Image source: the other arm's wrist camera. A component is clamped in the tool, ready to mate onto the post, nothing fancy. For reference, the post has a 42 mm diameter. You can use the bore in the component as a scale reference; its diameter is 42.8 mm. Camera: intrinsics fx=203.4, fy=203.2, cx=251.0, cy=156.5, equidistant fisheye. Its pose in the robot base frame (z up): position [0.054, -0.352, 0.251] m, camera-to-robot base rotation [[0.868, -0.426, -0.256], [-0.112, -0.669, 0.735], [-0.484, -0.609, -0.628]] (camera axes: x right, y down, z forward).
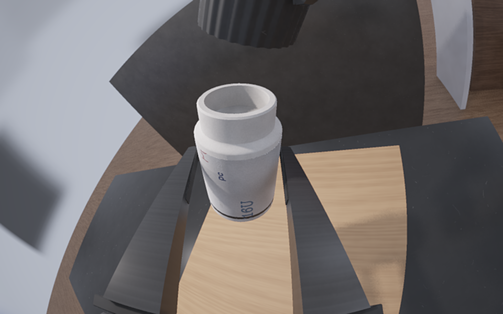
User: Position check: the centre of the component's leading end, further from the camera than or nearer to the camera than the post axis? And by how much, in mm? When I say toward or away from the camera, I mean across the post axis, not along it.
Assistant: further, 3.5 mm

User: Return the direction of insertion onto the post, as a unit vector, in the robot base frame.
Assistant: [-0.49, 0.00, -0.87]

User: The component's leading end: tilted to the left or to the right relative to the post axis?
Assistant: left

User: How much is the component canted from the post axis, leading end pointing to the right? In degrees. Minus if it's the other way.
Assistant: -12

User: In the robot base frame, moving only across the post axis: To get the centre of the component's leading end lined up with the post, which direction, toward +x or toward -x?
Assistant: -x

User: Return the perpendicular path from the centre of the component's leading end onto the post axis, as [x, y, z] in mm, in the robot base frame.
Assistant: [-5.6, -3.1, 3.1]

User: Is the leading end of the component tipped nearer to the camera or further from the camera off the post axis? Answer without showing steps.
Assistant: further

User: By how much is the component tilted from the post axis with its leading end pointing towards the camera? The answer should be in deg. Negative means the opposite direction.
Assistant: -15

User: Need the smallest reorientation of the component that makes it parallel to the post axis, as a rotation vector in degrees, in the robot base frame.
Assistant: [-14, -11, 8]

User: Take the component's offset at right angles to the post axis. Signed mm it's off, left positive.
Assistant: -6.2 mm

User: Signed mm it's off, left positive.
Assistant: -6.2 mm
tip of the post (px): (236, 97)
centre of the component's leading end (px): (247, 25)
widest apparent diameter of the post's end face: 77 px
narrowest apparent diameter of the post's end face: 33 px
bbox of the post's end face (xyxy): [198, 83, 275, 117]
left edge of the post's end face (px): (198, 99)
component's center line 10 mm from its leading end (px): (252, 6)
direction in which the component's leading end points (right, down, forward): [-0.22, 0.53, 0.82]
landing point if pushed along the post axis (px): (248, 94)
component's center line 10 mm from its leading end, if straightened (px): (247, 5)
